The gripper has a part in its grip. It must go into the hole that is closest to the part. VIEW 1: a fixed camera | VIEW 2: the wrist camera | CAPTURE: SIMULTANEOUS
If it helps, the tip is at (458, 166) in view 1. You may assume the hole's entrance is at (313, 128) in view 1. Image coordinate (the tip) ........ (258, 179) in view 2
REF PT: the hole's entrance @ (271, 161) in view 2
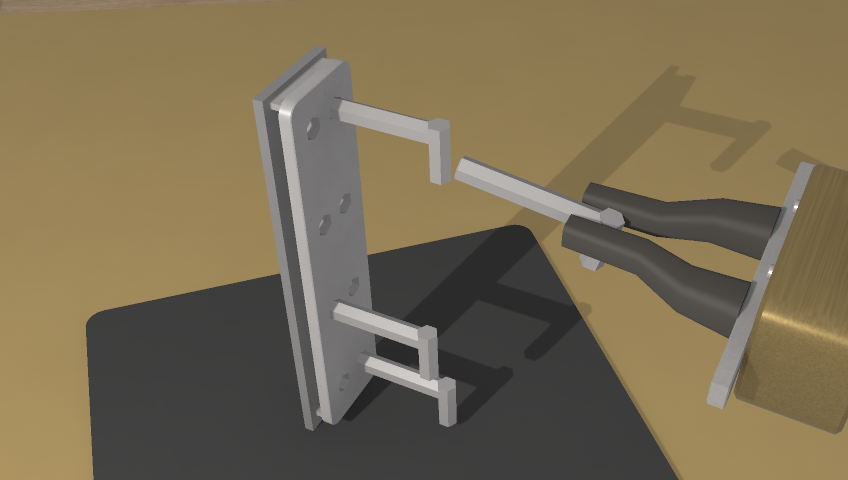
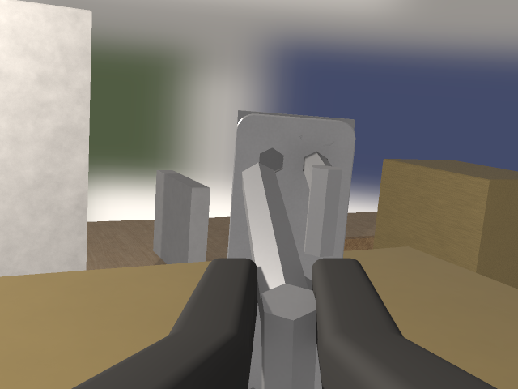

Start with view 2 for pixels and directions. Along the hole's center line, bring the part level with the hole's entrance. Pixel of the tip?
(265, 154)
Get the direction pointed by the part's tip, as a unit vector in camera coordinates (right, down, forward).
[-0.08, -0.43, 0.90]
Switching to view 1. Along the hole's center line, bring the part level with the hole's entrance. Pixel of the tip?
(309, 126)
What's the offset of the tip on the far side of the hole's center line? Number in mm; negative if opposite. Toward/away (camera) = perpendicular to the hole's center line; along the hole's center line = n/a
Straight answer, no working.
-3.5
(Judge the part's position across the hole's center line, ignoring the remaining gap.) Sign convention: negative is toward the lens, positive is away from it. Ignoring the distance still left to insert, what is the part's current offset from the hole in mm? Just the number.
-3.5
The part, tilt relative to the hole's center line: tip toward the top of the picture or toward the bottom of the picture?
up
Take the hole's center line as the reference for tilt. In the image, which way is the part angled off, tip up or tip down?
Tip up
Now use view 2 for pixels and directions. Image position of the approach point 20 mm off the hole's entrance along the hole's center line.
(270, 167)
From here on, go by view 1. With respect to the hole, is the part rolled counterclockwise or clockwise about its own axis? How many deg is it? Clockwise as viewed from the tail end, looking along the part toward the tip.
5.1 degrees counterclockwise
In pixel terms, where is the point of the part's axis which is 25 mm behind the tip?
(520, 191)
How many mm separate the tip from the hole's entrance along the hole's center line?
65.8 mm
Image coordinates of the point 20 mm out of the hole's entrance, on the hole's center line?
(356, 140)
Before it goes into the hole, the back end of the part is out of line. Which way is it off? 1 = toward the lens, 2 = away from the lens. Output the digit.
2
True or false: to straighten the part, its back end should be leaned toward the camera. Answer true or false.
true
